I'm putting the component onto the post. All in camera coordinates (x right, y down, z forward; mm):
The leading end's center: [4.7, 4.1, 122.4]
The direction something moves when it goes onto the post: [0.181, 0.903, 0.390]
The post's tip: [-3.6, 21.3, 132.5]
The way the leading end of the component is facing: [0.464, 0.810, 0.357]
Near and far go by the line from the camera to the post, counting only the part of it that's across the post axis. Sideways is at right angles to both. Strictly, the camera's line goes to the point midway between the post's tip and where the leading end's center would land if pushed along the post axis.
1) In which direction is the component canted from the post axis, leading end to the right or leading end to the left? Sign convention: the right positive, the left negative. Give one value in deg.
17
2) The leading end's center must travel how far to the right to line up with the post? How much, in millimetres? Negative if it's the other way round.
-11
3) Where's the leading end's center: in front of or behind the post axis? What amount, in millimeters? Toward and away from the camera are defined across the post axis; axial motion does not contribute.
in front, 4 mm
